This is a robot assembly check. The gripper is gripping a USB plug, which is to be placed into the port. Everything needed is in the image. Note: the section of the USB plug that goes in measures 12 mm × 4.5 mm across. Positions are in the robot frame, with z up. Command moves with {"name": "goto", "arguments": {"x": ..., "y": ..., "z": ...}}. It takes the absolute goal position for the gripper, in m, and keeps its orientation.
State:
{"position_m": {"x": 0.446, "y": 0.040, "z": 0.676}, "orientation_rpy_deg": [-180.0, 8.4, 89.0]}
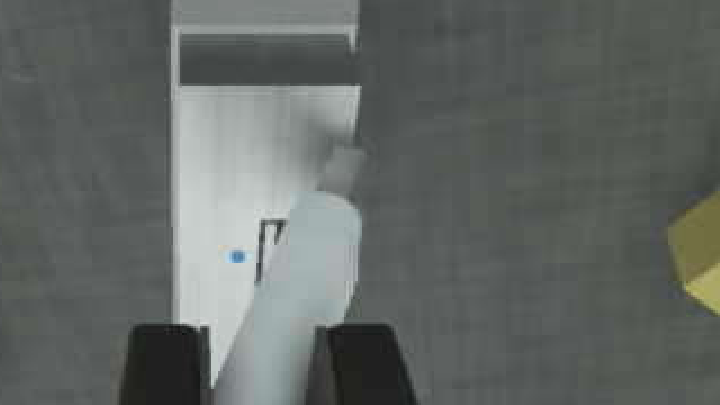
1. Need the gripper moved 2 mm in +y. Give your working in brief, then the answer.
Now at {"x": 0.446, "y": 0.040, "z": 0.676}
Move by {"x": 0.000, "y": 0.002, "z": 0.000}
x: 0.446 + 0.000 = 0.446
y: 0.040 + 0.002 = 0.042
z: 0.676 + 0.000 = 0.676
Answer: {"name": "goto", "arguments": {"x": 0.446, "y": 0.042, "z": 0.676}}
